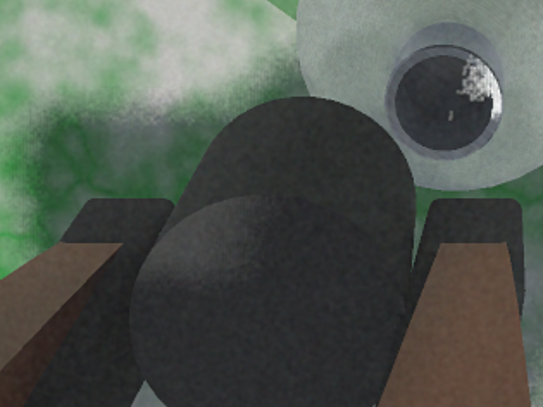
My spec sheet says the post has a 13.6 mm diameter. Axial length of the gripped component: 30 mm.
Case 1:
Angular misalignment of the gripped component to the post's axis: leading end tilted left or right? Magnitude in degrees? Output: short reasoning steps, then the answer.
Leading end at [306, 201]
30 mm back along its center line: [269, 324]
If it were straight, that would be at [258, 303]
The difference has a component of 9.5 px right
At about 14.26 px/mm, that's 9.5 / 14.26 = 0.7 mm
Its tail end leans asin(0.7 / 30) = 1° that way, so its leading end points left
Final answer: 1 degree left
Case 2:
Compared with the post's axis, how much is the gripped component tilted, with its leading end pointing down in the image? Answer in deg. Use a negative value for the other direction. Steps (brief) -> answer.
Leading end at [306, 201]
30 mm back along its center line: [269, 324]
If it were straight, that would be at [258, 303]
The difference has a component of 20.8 px down in the image
At about 13.42 px/mm, that's 20.8 / 13.42 = 1.5 mm
Its tail end leans asin(1.5 / 30) = 3° that way, so its leading end points up in the image
Final answer: -3
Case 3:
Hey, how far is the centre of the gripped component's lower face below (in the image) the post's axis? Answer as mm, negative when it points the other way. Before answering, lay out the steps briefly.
Leading end at [306, 201], post at [444, 103]
Gap along the axis ≈ 42.9 mm
Pushed straight on, it lands at [348, 110]
Its miss has a component of 5.7 px down in the image
Scale that way ≈ 8.6 px/mm
Offset = 5.7 / 8.6 = 0.7 mm
Final answer: 0.7
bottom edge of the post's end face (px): [445, 161]
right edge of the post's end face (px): [503, 102]
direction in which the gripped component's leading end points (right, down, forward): [-0.11, -0.27, 0.96]
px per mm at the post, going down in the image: 8.6
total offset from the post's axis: 10.8 mm
